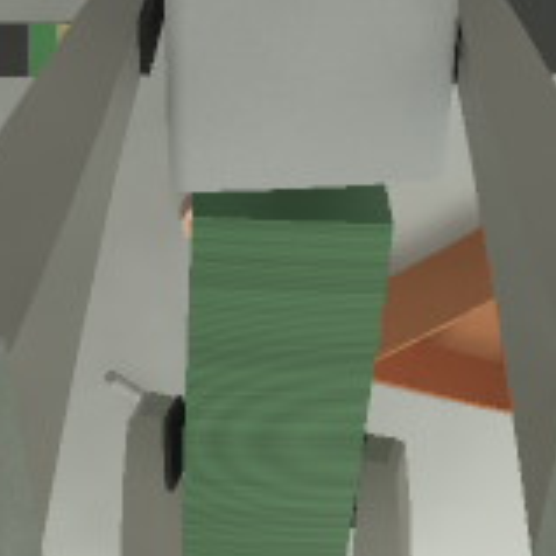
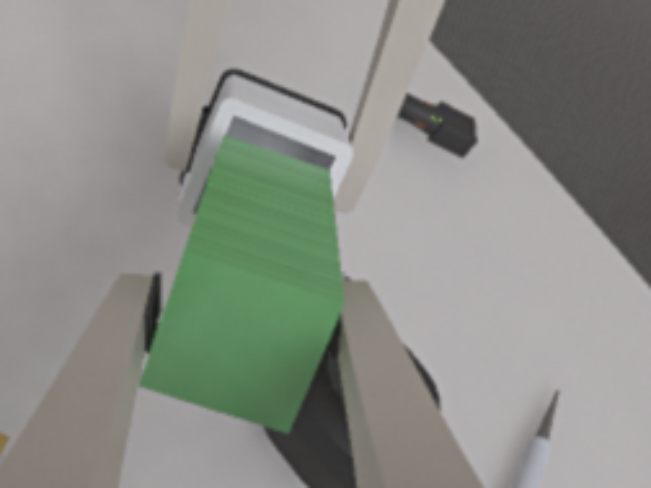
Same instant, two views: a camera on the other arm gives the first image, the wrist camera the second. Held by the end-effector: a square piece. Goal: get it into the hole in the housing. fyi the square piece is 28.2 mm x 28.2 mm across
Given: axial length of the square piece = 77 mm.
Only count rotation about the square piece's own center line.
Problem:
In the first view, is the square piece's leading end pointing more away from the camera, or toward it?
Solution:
toward
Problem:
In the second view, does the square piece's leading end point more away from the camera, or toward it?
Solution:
away
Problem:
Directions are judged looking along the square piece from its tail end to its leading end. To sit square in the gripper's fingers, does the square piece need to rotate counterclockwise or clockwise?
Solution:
counterclockwise
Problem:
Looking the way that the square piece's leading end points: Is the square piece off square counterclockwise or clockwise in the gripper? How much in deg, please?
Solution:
clockwise, 17°
